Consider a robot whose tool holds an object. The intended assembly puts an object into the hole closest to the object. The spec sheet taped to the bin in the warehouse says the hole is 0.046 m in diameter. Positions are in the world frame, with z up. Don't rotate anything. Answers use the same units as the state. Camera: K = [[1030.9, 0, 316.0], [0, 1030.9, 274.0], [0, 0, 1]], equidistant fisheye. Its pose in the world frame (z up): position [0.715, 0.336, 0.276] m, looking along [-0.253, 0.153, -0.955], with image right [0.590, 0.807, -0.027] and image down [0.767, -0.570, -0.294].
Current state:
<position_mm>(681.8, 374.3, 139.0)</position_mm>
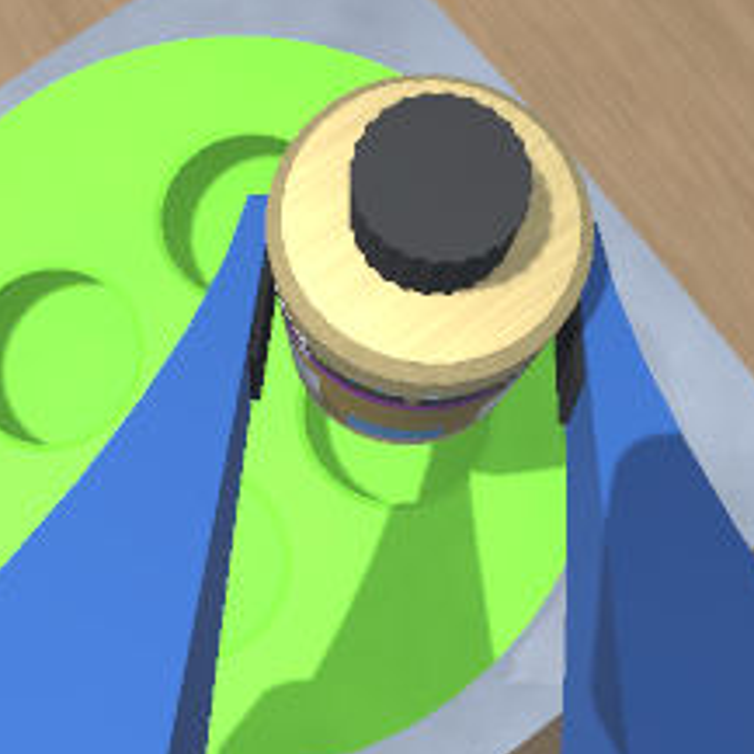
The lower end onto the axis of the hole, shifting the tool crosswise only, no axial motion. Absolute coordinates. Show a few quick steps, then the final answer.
Now at (681.8, 374.3, 139.0)
Move by (1.0, 2.6, 0.0)
x: 681.8 + 1.0 = 682.8
y: 374.3 + 2.6 = 376.9
z: 139.0 + 0.0 = 139.0
=> (682.8, 376.9, 139.0)
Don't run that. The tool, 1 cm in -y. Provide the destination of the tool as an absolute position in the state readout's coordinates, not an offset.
(681.8, 364.3, 139.0)
